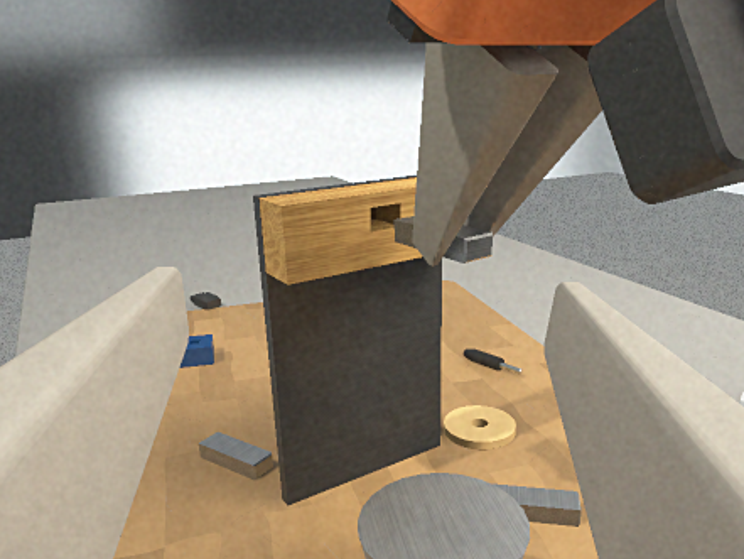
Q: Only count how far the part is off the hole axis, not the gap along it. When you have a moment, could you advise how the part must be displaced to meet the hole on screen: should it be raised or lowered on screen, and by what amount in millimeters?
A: Raised, 1.5 mm
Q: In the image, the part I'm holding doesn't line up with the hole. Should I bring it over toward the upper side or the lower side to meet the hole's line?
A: upper
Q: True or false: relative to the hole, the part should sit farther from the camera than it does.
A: False
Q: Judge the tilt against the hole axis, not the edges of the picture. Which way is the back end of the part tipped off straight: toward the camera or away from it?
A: The back end is tipped away from the camera.
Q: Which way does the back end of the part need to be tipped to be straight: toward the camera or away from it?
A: The back end needs to be tipped toward the camera.
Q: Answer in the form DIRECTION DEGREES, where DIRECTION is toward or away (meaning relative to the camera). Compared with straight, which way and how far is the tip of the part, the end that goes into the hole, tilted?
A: toward 3
